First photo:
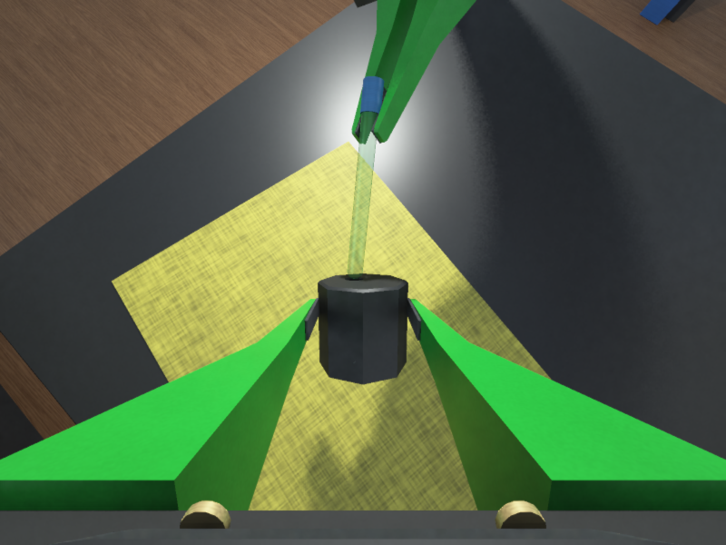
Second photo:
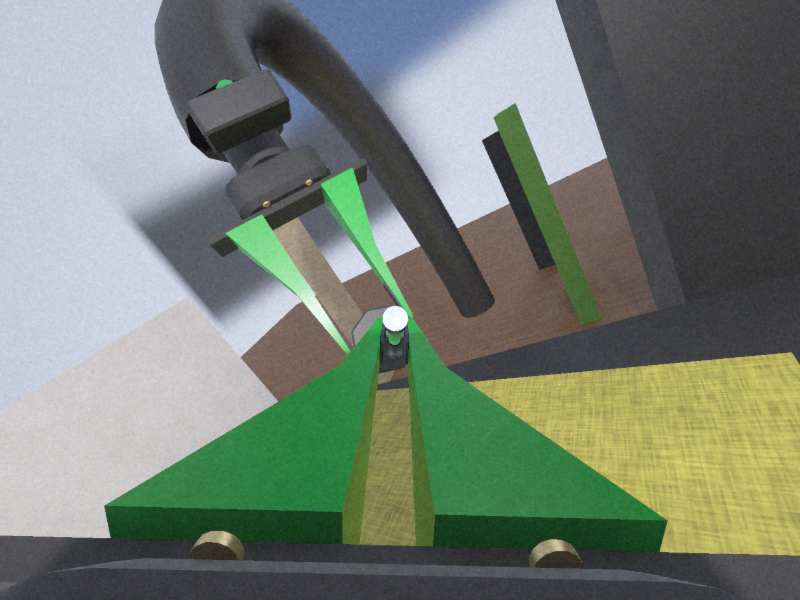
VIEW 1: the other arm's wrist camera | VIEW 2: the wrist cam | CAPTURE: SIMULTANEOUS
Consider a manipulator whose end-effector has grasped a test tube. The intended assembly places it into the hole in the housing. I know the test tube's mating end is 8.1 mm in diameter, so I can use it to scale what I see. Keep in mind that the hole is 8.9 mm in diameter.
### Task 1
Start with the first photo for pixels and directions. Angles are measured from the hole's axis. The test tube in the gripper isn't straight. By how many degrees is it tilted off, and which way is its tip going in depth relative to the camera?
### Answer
2°, tip away from the camera
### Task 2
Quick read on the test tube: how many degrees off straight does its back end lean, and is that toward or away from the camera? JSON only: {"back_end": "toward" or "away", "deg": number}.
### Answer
{"back_end": "toward", "deg": 2}
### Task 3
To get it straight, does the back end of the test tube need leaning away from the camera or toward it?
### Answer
Away from the camera
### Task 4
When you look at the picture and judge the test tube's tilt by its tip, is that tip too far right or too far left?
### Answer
The tip is too far left.
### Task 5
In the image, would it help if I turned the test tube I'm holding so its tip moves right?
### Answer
Yes
